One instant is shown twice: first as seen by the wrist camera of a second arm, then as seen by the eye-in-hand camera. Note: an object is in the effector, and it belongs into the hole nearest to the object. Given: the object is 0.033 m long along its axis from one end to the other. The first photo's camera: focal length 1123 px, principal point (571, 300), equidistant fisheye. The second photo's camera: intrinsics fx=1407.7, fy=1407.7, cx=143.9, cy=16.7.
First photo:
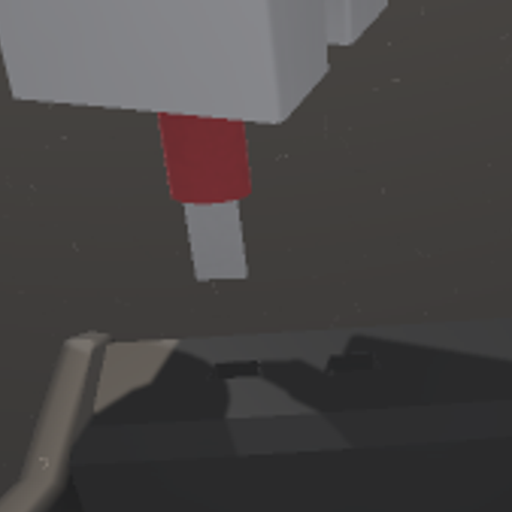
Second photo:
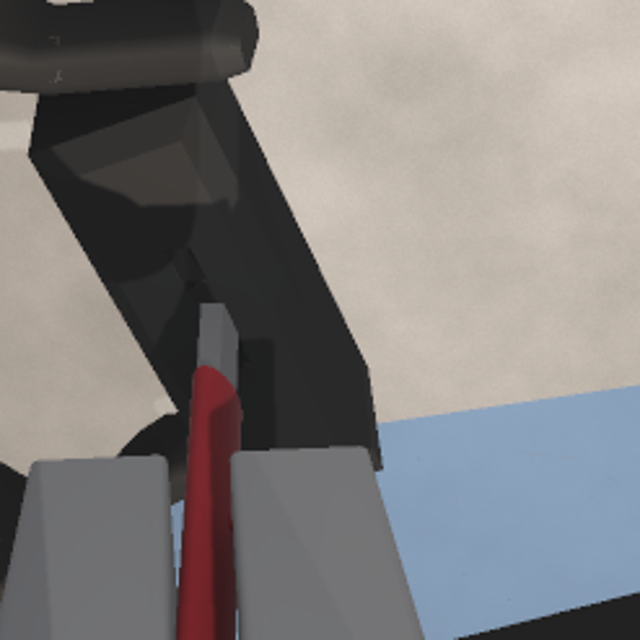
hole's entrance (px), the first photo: (236, 369)
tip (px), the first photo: (223, 272)
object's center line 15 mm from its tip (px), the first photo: (201, 123)
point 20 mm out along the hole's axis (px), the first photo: (206, 173)
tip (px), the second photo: (220, 319)
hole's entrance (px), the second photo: (187, 267)
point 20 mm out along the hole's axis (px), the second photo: (185, 442)
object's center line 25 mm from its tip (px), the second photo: (208, 585)
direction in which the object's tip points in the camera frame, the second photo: [0.08, -0.52, 0.85]
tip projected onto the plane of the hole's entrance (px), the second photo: (219, 254)
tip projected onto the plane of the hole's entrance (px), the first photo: (234, 346)

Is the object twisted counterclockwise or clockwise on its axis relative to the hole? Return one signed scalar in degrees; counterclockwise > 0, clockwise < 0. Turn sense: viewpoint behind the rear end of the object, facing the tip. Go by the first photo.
-2

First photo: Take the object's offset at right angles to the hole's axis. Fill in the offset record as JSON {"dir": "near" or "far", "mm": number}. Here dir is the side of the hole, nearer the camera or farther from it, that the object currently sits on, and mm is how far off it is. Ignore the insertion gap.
{"dir": "far", "mm": 3}

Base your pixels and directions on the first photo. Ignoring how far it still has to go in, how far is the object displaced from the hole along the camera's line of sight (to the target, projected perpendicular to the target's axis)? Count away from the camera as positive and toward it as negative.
+3 mm

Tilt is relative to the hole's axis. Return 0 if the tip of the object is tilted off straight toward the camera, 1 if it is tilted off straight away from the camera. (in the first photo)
1
